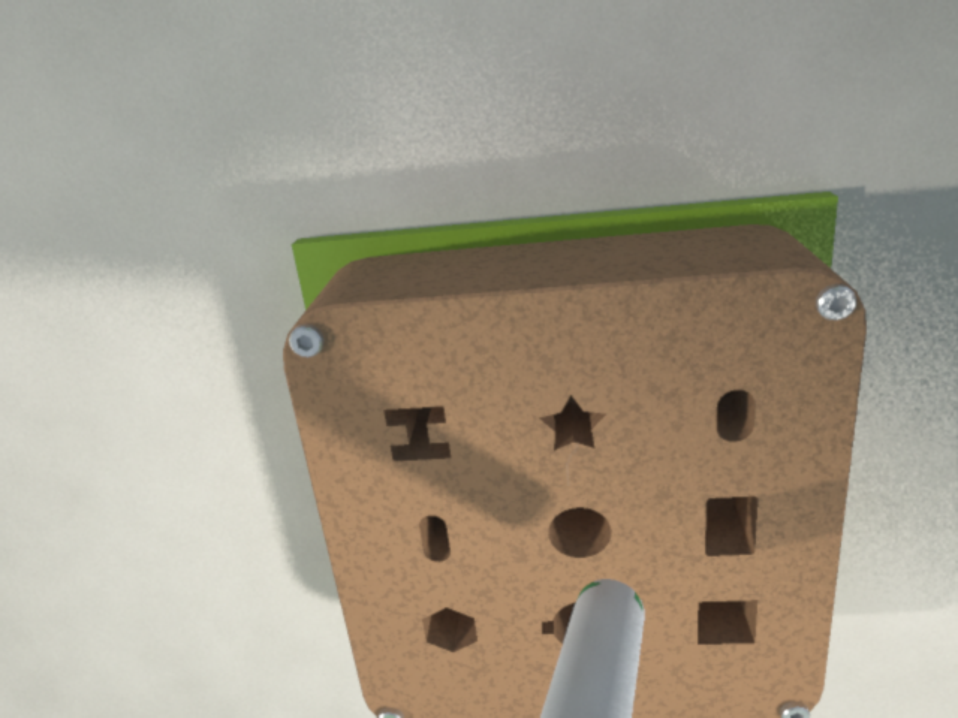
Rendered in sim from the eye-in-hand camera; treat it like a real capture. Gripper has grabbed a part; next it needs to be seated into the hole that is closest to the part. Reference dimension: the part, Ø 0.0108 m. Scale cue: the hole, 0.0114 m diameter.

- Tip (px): [609, 610]
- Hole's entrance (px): [579, 533]
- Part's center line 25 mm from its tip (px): [587, 711]
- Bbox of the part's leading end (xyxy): [576, 579, 644, 641]
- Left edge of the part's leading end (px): [576, 609]
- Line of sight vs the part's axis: 30°
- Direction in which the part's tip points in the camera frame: [0.28, -0.19, 0.94]
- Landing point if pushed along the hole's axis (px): [600, 536]
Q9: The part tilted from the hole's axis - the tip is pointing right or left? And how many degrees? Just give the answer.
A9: Right, 10°
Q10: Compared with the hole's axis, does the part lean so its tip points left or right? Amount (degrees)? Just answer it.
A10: Right, 10°
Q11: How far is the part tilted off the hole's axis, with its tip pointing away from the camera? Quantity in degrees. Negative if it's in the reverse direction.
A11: 15
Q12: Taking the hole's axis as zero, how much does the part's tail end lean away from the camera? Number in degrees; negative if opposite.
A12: -15
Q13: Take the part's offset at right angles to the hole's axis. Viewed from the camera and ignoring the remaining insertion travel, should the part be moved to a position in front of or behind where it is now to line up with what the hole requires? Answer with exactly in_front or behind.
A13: in_front
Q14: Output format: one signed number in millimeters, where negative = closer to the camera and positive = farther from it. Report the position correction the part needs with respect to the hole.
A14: -1.0
